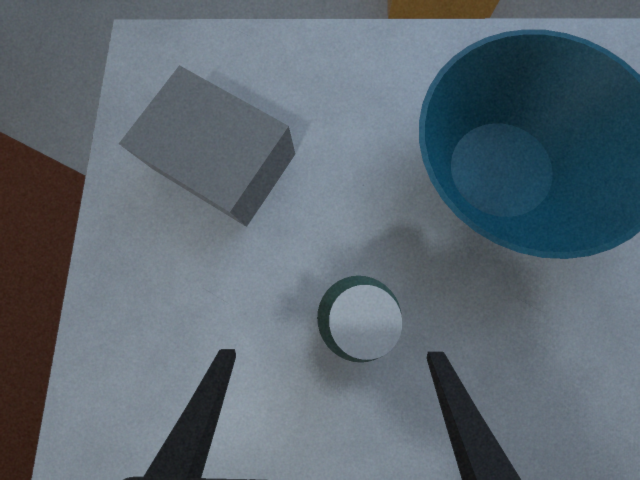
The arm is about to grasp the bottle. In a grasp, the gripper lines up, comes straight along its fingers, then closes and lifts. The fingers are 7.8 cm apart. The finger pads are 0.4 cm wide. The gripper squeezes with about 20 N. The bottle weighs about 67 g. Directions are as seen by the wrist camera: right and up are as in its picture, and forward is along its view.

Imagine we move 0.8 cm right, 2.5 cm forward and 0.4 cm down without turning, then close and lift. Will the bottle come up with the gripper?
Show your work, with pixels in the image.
Open fingertips: (265, 341) and (426, 343)
Their height above the table: 5.5 cm
Way in: clear.
The fingers overlap it by 1.2 cm from their tips.
They meet a corner or a slope.
That's too steep for friction to hold.
Answer: No
